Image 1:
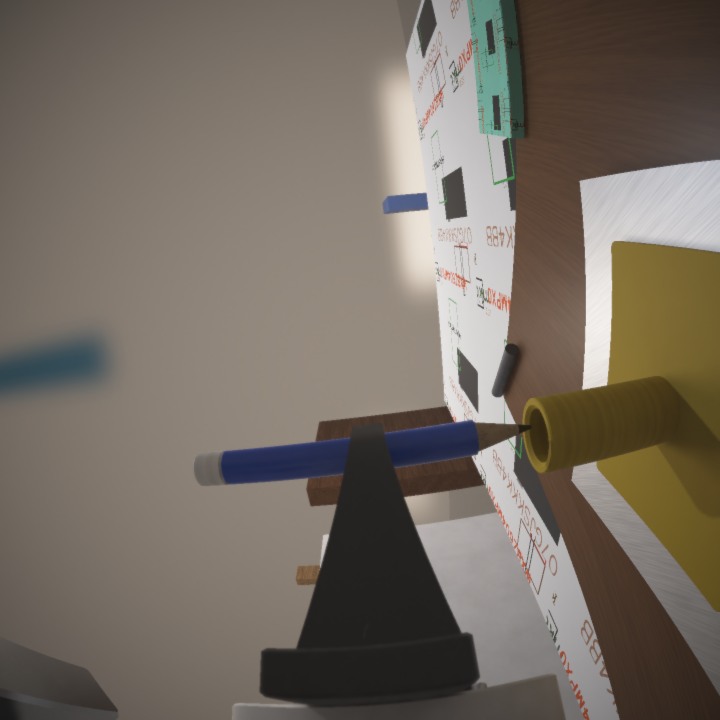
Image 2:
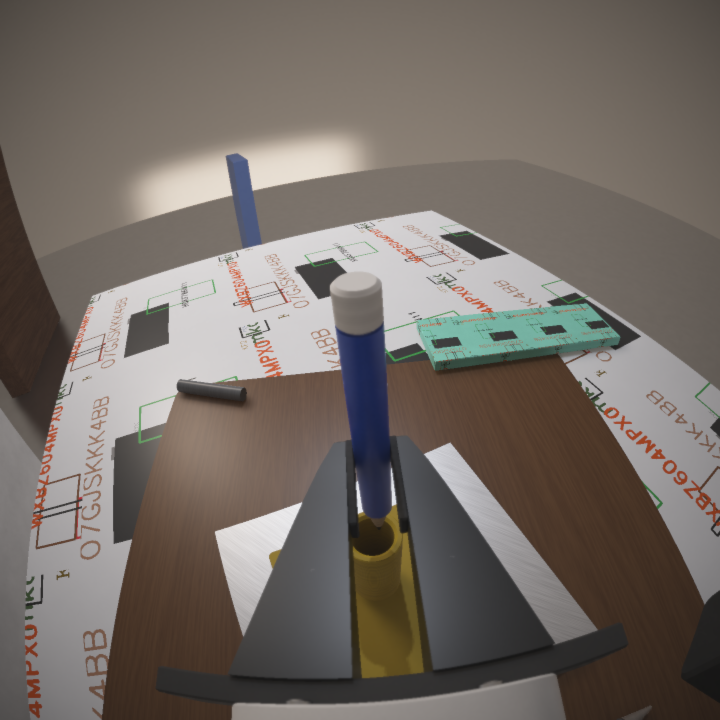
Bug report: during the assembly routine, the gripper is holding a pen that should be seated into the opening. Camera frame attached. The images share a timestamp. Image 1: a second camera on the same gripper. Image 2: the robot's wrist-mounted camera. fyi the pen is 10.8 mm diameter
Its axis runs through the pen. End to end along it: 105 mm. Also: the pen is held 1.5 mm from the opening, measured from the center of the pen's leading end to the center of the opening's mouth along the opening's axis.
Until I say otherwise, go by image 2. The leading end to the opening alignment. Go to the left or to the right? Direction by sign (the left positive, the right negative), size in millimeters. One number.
2.8

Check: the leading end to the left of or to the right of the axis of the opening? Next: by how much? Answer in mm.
2.8 mm right

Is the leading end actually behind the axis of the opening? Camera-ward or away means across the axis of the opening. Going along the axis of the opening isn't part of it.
Yes

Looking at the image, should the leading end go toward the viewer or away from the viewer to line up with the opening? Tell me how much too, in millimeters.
1.9 mm toward

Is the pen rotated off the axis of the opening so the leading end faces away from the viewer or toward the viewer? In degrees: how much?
0 degrees
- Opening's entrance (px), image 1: (535, 436)
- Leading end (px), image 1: (531, 426)
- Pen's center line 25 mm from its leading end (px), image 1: (452, 440)
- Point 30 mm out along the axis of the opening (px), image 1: (442, 451)
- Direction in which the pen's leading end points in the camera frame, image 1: [0.99, -0.14, -0.04]
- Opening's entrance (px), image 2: (372, 535)
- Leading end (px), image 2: (379, 528)
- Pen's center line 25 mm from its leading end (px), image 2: (376, 495)
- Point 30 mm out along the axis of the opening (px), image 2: (369, 495)
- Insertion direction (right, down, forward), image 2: [0.06, 0.79, 0.62]
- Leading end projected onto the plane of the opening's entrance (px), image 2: (379, 530)
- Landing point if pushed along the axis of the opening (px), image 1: (535, 425)
